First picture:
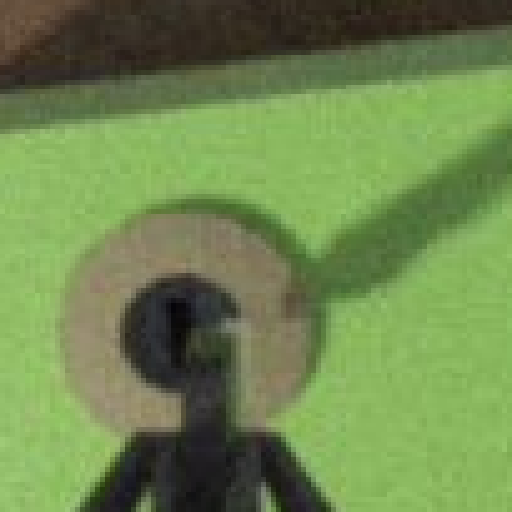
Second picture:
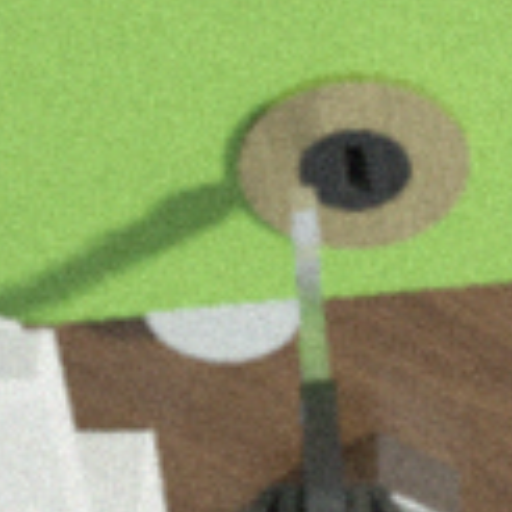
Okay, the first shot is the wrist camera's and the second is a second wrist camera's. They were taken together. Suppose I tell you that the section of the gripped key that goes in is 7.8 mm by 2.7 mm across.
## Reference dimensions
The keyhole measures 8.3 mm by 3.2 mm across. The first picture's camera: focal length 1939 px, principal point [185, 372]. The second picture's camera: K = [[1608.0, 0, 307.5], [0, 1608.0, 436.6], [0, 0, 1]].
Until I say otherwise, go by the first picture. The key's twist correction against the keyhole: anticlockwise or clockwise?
The twist correction is anticlockwise.
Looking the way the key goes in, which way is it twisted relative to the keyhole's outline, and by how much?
Clockwise, 7°
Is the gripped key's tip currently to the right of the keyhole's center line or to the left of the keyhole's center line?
right
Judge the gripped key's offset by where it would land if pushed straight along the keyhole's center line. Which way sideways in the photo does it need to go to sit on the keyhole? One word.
left
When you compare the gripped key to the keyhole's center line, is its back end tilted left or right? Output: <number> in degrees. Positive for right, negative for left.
-3
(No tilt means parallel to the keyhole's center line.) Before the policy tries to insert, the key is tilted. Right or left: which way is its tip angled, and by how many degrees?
Right, 3 degrees
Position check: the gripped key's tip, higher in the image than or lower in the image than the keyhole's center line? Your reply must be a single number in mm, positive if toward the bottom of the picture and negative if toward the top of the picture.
+0.7
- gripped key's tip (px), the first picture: [239, 350]
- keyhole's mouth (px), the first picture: [182, 334]
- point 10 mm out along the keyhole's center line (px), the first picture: [179, 355]
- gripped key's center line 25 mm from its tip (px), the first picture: [223, 404]
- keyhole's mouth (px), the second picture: [354, 171]
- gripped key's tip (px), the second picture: [302, 194]
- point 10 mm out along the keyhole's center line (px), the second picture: [355, 232]
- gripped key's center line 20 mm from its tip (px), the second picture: [311, 327]
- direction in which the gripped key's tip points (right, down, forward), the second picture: [-0.05, -0.82, 0.57]
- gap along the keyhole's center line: 4.4 mm
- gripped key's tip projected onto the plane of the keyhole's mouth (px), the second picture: [302, 167]
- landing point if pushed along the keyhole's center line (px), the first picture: [239, 340]
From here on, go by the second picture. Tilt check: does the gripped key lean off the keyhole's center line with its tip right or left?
left
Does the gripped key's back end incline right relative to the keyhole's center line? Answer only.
yes
